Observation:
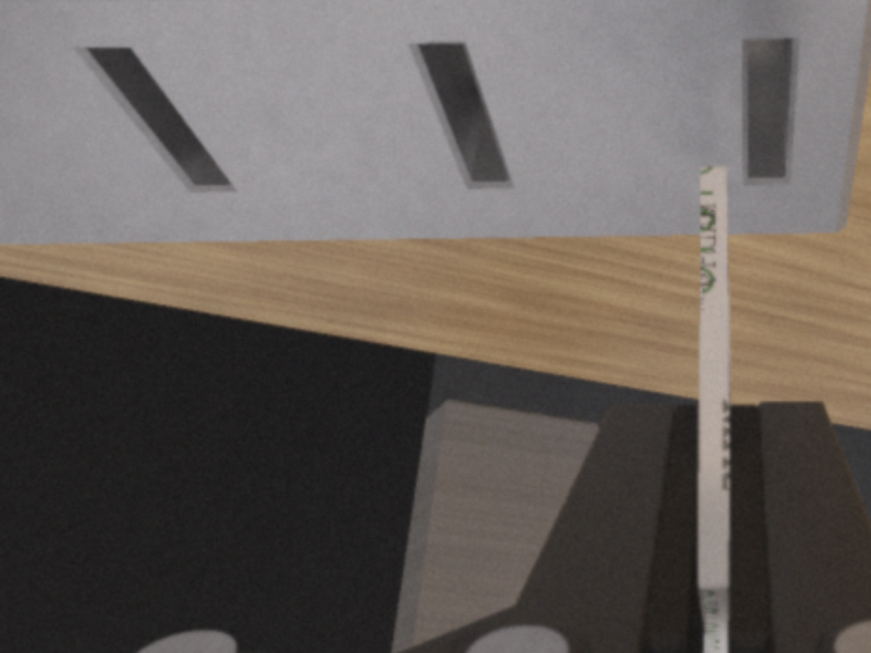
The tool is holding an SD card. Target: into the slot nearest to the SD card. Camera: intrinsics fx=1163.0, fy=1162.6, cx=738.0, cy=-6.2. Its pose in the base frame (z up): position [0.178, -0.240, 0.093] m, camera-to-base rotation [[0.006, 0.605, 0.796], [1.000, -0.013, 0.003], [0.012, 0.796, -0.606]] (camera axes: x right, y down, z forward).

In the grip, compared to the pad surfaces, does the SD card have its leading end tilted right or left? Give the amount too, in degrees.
0°
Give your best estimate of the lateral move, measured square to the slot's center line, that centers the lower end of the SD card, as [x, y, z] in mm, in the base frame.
[-0.9, 5.0, 0.0]
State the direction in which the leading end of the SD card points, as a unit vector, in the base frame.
[0.03, 0.00, -1.00]
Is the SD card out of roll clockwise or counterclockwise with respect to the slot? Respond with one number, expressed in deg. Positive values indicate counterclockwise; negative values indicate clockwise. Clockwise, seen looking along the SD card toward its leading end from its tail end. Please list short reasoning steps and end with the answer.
Across its leading end, its midline runs from [705, 233] to [728, 232]
Matched to the slot, that would run from [705, 233] to [728, 232]
So it's rolled about 0°
Answer: 0
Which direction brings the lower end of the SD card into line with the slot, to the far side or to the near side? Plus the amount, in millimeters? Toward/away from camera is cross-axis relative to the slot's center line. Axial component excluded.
Near side, 0.9 mm
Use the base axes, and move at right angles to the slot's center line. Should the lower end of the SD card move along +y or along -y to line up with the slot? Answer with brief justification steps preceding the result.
Move right ≈ 5.0 mm, along [-0.01, 1.00, 0.00]
Move to the far side ≈ -0.9 mm, along [1.00, 0.01, 0.00]
y: 5.0 × 1.0 + -0.9 × 0.01 = 5.0 mm
Answer: +y
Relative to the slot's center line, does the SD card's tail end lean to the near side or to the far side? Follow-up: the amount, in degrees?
Near side, 2°
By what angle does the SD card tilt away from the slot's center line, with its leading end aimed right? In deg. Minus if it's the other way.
0
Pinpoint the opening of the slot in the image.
[768, 118]
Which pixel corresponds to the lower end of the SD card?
[716, 233]
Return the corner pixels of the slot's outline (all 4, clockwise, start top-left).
[748, 42], [793, 41], [785, 182], [748, 182]
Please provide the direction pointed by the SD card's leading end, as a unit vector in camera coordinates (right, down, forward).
[-0.01, -0.78, 0.63]
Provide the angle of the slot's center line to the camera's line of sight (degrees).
59°
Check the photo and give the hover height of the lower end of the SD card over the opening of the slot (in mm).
11.5 mm
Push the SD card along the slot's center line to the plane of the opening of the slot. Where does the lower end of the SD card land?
[716, 124]
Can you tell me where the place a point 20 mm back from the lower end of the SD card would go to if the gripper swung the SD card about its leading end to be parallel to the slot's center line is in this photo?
[716, 460]
